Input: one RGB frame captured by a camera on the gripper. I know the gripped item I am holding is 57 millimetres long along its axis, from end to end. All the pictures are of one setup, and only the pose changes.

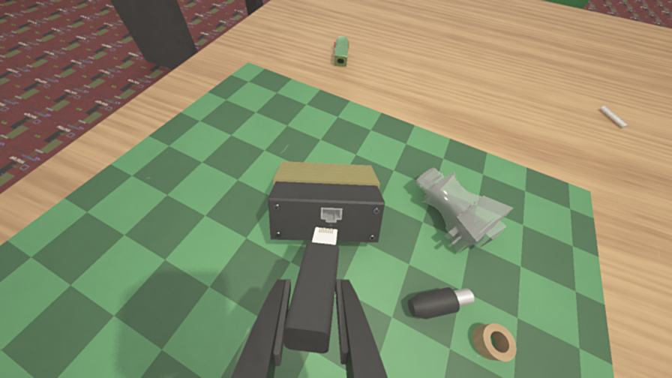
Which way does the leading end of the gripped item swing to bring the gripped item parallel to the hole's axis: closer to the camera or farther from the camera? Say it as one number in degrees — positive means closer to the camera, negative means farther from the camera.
-5
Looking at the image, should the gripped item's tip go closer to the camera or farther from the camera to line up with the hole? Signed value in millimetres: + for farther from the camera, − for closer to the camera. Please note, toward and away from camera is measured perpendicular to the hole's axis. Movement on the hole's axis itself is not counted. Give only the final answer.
2.9
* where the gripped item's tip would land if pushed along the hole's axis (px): (326, 210)
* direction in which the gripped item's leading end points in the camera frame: [0.09, -0.50, 0.86]

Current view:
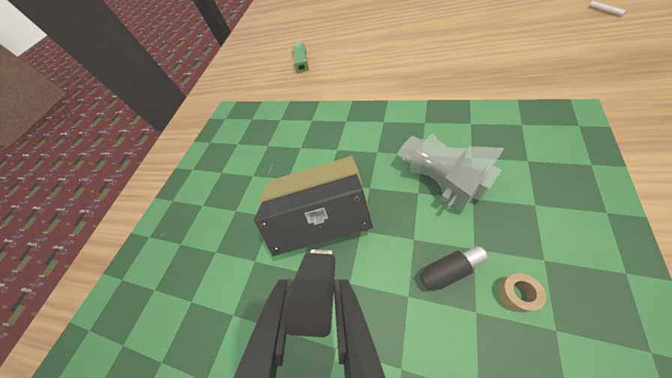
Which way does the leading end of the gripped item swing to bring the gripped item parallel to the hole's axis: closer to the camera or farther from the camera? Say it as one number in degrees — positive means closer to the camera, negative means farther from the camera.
19
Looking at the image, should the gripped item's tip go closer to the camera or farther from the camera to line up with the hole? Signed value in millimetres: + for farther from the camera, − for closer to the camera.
-9.6
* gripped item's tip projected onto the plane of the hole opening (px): (321, 227)
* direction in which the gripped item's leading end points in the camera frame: [0.02, -0.08, 1.00]

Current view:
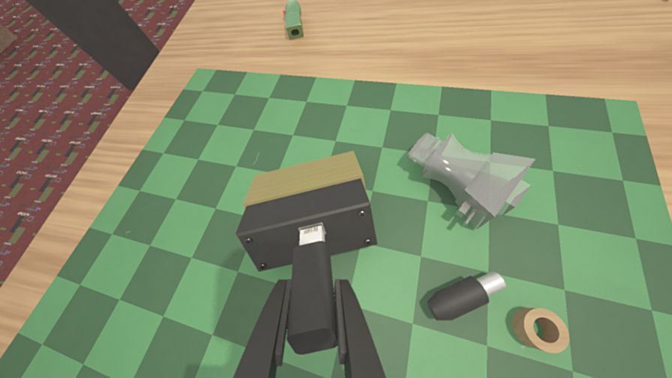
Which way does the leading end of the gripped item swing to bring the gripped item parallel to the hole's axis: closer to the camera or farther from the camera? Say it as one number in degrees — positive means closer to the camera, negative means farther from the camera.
0
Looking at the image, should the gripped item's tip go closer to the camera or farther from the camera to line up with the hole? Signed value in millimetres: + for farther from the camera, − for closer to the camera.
0.1
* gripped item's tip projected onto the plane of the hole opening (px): (312, 230)
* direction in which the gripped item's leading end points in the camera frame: [-0.09, -0.52, 0.85]

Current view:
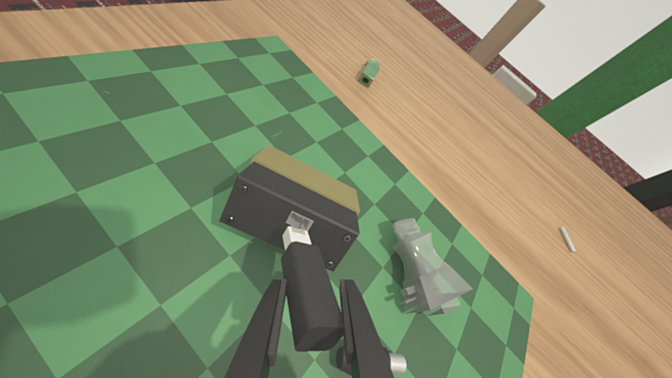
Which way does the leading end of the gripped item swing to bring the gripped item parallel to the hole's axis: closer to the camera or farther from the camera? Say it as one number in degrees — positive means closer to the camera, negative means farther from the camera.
-4
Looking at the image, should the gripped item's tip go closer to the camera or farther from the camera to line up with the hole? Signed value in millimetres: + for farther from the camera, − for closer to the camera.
-3.2
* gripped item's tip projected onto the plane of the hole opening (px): (297, 226)
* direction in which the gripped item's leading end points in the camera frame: [-0.30, -0.51, 0.81]

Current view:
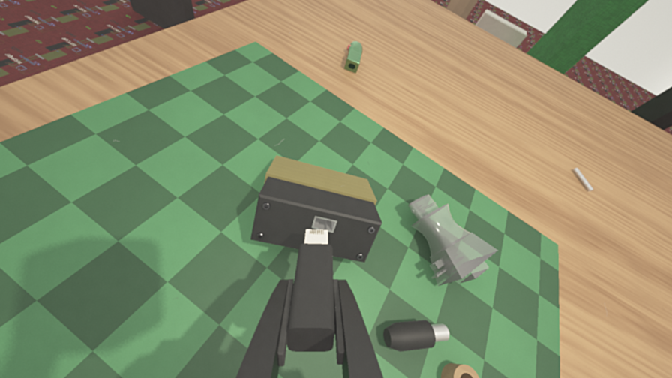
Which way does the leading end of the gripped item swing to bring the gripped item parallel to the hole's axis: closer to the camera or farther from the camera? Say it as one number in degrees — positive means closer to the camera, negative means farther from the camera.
-3
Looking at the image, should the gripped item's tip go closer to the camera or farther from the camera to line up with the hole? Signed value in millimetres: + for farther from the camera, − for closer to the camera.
1.2
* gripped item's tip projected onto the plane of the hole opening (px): (317, 222)
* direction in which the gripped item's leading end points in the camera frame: [-0.03, -0.48, 0.88]

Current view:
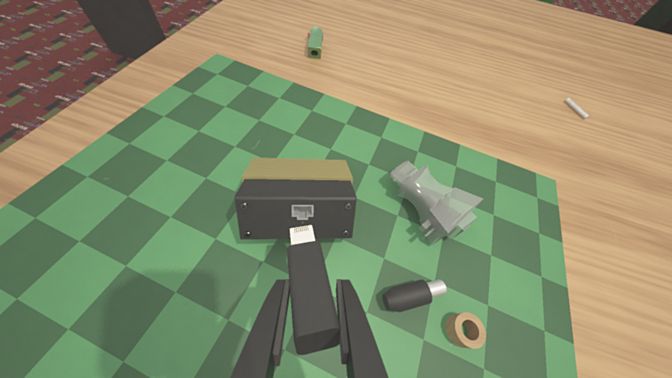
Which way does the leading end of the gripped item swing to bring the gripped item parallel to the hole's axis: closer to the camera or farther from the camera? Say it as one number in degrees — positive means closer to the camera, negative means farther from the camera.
-6
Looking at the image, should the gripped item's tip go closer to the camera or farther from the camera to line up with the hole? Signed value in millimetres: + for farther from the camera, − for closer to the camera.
1.5
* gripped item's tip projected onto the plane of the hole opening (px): (302, 208)
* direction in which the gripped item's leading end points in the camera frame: [-0.22, -0.54, 0.81]

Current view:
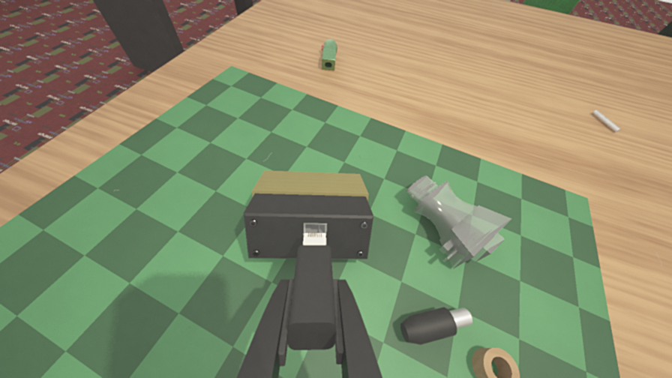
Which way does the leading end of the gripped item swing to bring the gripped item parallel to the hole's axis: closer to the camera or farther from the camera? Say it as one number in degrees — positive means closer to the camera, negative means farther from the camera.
0
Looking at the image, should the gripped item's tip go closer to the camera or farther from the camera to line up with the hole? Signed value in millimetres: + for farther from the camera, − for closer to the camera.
0.0
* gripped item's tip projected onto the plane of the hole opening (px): (315, 229)
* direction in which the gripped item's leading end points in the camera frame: [-0.06, -0.41, 0.91]
